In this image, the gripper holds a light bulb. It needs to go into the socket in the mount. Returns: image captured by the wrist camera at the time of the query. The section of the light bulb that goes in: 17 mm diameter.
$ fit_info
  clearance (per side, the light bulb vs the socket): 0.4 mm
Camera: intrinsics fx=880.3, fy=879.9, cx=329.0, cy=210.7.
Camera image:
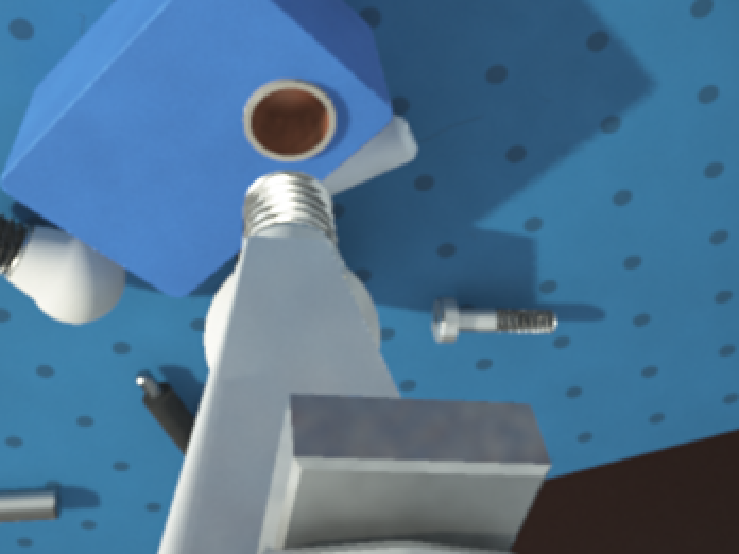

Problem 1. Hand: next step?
Shift the light bulb 2 mm to the right and 5 mm further from the camera. Then guide it straight in.
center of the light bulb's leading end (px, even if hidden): (287, 204)
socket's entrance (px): (289, 122)
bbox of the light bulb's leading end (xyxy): [247, 171, 328, 235]
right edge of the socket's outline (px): (329, 120)
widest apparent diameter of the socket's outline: 79 px
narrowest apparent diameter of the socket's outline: 68 px
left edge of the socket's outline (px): (250, 125)
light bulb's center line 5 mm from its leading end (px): (288, 220)
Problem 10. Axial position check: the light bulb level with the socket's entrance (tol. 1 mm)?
no
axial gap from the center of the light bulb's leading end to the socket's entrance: 37 mm
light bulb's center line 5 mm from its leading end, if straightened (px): (288, 220)
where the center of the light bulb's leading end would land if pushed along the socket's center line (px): (281, 104)
